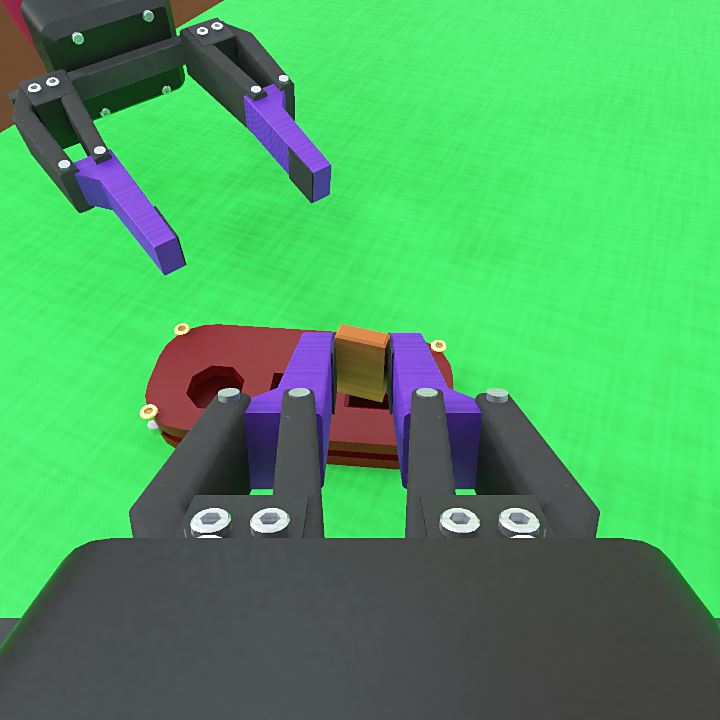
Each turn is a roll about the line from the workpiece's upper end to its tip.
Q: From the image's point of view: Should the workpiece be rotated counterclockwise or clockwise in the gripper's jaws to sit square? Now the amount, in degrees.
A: counterclockwise, 17 deg

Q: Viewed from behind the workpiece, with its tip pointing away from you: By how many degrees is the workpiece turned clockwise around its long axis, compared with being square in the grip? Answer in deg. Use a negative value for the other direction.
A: 17

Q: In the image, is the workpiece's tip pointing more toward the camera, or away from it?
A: away

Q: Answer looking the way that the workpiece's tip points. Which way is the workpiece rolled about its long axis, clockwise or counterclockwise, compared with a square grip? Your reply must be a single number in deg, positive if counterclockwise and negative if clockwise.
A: -17
